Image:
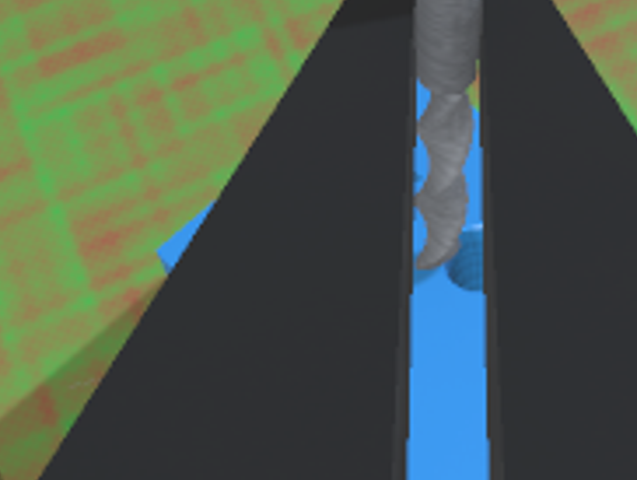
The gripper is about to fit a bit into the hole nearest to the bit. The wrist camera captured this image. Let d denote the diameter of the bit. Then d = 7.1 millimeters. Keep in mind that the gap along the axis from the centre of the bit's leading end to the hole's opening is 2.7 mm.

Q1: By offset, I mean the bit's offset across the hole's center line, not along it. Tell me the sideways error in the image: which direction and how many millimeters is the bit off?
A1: Left, 5.1 mm
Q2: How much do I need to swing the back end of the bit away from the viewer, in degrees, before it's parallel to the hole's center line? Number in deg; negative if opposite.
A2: -0.7
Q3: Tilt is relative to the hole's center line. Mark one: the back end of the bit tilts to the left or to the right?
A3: right
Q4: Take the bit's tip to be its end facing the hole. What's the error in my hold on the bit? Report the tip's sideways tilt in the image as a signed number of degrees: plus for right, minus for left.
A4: -5.8°
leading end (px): (437, 254)
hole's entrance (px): (477, 258)
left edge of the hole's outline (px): (443, 263)
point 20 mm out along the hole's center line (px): (467, 188)
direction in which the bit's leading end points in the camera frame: [-0.03, 0.65, 0.76]
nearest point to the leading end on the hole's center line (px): (475, 249)
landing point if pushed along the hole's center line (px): (439, 262)
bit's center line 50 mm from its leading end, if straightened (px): (402, 54)
